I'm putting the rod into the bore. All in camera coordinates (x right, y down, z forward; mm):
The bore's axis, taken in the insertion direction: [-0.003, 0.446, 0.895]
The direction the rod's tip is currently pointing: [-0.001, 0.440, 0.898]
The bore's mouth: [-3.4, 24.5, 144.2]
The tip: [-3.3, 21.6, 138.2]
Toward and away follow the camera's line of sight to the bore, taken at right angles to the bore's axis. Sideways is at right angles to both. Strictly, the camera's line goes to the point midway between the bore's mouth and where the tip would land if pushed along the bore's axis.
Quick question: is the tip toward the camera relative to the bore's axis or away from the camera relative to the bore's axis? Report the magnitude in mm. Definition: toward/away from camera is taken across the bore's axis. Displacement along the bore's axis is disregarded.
0 mm

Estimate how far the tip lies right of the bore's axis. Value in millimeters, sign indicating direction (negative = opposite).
0

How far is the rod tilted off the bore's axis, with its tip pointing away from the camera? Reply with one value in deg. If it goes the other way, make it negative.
0
